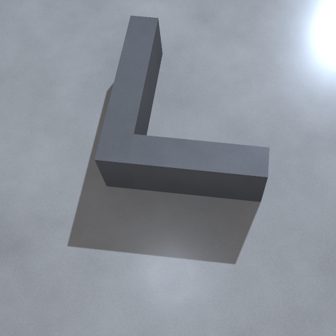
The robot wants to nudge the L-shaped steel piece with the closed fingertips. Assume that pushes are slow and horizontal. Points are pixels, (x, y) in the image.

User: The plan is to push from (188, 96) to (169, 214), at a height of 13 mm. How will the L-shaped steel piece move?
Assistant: It slides, and turns clockwise by about 20° (seen from above).
